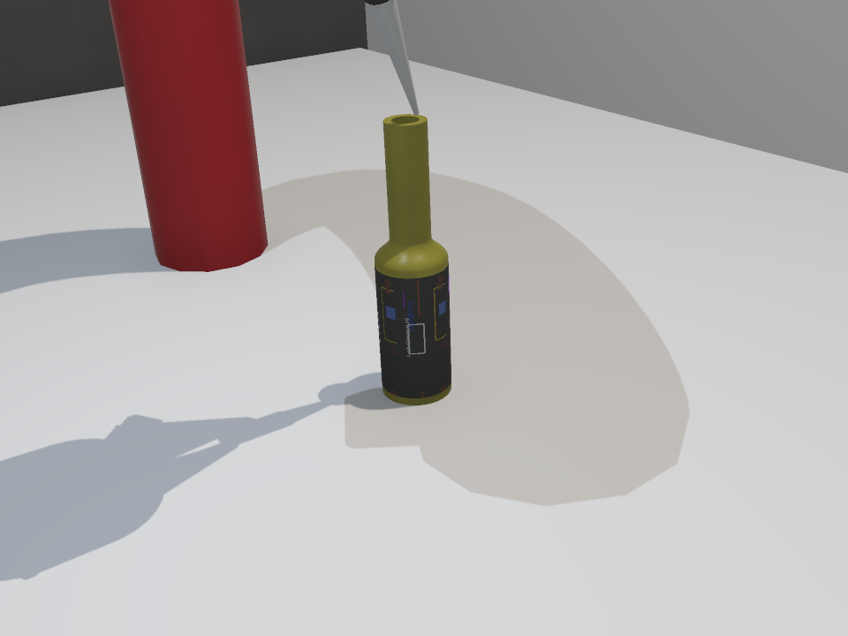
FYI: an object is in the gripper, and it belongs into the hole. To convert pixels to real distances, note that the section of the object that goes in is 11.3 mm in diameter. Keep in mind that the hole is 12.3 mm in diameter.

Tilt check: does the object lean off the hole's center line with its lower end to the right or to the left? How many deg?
13° right
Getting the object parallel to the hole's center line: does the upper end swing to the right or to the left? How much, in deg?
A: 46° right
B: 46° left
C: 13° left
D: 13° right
D
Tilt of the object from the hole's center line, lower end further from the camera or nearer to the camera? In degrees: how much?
17° further
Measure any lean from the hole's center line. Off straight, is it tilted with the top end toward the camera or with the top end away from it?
Top toward
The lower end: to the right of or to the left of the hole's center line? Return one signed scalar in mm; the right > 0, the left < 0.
5.0
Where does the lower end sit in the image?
x=416, y=113
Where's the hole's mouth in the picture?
x=405, y=119
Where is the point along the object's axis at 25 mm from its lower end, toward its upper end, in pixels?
x=400, y=62
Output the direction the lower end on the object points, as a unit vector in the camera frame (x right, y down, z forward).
[0.25, 0.70, 0.67]
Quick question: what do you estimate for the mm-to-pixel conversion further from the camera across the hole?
0.6
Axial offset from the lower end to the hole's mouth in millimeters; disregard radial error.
2.9 mm
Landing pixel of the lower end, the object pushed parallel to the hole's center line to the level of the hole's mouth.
x=416, y=120
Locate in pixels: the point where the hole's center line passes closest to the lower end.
x=404, y=113
